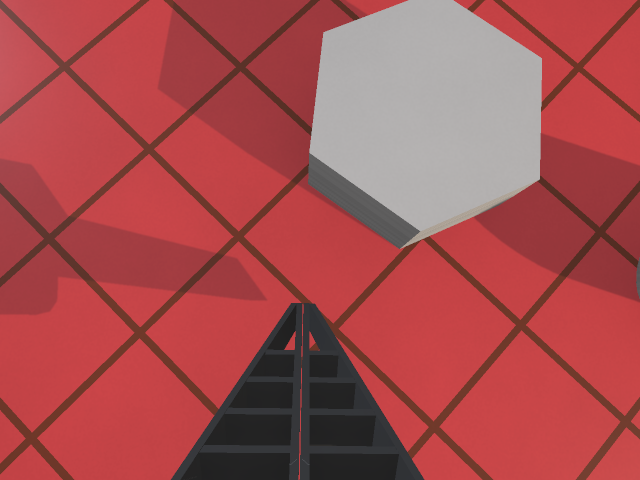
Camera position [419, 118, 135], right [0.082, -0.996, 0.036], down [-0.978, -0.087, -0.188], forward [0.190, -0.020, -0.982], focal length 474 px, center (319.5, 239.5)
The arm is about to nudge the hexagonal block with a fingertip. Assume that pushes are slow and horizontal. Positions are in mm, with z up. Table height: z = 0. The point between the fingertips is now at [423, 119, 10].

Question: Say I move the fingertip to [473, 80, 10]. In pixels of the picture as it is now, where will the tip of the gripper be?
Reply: [456, 148]

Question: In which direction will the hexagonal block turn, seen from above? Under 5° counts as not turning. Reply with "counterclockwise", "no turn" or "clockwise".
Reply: counterclockwise
